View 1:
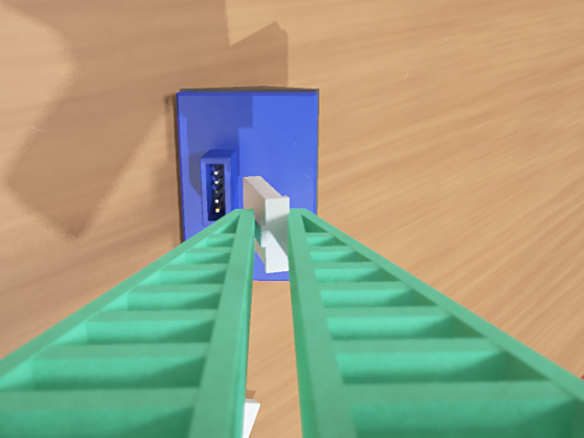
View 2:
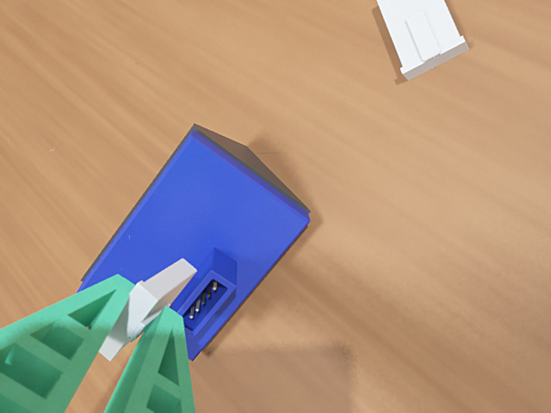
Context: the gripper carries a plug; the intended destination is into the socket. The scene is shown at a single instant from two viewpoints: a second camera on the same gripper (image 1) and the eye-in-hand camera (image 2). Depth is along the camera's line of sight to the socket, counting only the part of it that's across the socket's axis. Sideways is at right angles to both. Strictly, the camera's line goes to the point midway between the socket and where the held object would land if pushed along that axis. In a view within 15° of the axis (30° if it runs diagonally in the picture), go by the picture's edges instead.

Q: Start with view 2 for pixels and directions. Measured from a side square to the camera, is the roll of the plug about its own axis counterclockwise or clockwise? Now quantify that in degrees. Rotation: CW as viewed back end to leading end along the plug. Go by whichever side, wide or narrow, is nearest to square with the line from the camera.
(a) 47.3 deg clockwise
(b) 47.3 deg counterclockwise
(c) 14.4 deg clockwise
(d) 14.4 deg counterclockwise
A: d

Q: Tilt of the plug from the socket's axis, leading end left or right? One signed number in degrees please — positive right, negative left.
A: +16.1

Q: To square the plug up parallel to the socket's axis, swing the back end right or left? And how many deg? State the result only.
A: 16.1 deg right

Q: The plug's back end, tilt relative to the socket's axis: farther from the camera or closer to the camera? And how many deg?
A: 9.3 deg closer

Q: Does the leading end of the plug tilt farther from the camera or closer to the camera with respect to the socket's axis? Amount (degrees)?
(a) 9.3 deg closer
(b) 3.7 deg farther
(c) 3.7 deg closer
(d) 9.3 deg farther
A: d

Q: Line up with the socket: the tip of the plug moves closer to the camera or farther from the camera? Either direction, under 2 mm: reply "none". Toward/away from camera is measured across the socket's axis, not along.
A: farther

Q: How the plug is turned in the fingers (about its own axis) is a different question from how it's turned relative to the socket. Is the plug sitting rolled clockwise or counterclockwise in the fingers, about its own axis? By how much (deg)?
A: 0.1 deg clockwise

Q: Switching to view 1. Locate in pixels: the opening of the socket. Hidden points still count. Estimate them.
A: [215, 192]

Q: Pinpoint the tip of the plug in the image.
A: [252, 205]

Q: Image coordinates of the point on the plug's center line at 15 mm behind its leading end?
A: [264, 219]

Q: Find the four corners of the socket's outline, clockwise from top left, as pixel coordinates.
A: [205, 163], [224, 163], [226, 221], [207, 221]

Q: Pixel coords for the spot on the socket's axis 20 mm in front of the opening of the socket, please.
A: [203, 209]

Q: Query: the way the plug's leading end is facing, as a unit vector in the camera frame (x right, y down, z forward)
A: [-0.28, -0.28, 0.92]

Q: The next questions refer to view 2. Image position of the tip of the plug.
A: [171, 287]

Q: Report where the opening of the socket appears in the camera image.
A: [202, 305]

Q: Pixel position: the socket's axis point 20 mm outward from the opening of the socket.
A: [196, 344]

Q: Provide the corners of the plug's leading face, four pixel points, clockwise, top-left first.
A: [182, 257], [197, 270], [160, 316], [146, 304]

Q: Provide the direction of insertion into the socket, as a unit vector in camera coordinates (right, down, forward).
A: [-0.06, -0.34, 0.94]

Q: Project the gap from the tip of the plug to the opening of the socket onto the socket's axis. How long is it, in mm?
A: 5 mm

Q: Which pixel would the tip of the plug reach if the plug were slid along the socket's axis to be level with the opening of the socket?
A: [174, 278]

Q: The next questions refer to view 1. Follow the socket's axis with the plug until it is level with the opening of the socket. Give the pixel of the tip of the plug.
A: [254, 201]

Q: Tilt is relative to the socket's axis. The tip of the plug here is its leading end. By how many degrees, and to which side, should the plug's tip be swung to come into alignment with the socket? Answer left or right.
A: 16.7 degrees, right

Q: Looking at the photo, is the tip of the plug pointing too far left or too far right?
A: It's pointing too far left.
